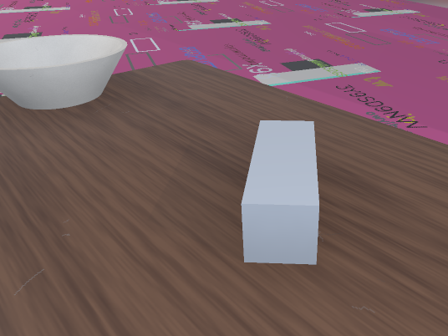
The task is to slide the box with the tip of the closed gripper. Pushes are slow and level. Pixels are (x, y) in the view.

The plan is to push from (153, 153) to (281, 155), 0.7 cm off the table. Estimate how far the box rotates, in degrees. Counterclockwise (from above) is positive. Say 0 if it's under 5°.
-24
